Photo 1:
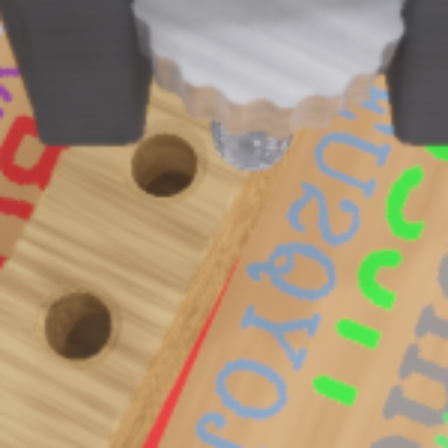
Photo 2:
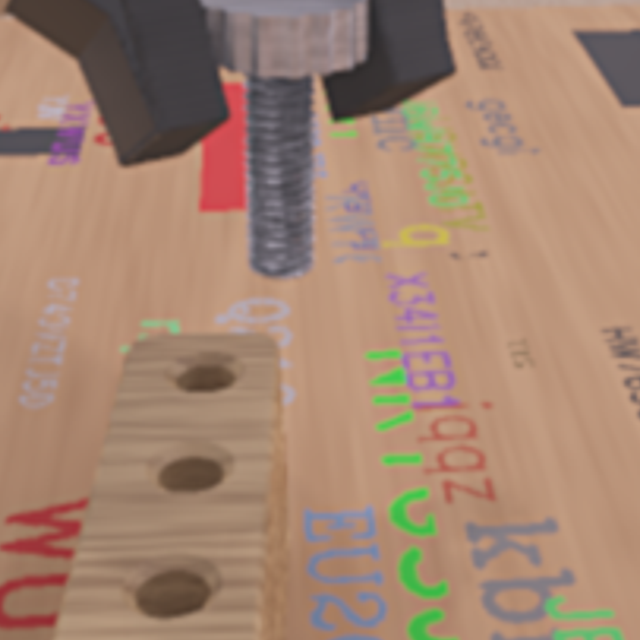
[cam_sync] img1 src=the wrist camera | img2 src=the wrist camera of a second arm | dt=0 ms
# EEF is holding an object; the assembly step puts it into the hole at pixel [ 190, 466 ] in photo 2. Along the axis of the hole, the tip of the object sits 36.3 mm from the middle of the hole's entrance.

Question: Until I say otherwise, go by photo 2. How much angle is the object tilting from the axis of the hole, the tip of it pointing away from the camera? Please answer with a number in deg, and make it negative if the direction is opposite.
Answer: -1
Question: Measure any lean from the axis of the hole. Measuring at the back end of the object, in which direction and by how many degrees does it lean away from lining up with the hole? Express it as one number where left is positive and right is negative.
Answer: -2°
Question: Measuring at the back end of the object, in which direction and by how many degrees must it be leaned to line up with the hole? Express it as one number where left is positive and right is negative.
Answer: +2°
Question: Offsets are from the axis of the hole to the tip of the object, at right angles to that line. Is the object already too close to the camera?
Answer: Yes
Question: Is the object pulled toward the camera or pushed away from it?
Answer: pulled
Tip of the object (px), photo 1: [251, 134]
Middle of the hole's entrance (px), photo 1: [163, 161]
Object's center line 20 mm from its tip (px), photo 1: [259, 69]
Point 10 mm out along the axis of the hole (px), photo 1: [157, 141]
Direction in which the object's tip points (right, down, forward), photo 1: [-0.06, 0.21, 0.98]
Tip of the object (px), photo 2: [280, 266]
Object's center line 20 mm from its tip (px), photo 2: [279, 135]
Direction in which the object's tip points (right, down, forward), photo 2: [-0.04, 0.85, 0.53]
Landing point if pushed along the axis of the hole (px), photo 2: [290, 469]
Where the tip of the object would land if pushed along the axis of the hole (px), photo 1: [250, 212]
